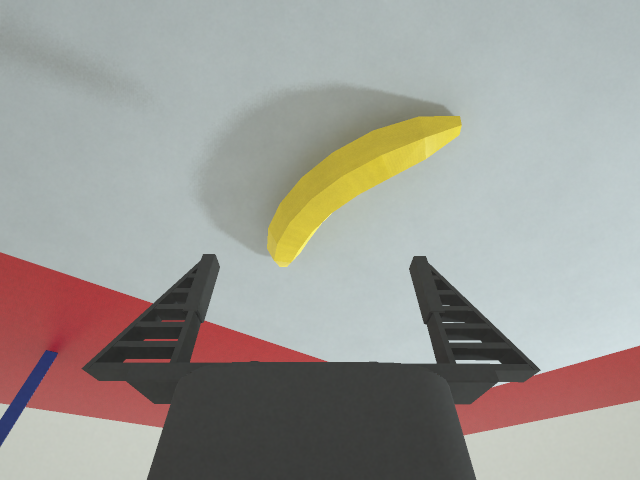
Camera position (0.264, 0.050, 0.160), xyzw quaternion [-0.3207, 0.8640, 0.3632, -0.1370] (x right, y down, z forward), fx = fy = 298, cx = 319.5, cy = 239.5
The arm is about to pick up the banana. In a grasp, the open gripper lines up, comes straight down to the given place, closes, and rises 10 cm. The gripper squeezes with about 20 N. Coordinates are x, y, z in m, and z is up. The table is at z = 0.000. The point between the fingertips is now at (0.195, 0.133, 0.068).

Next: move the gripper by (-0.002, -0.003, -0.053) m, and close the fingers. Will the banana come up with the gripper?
No

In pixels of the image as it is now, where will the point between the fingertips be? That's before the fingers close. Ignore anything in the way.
(321, 193)

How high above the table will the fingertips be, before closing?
0.016 m

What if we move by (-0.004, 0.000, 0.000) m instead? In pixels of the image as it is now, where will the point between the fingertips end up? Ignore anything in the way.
(321, 265)

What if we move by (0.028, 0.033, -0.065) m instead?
(250, 191)

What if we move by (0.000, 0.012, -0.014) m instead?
(300, 251)
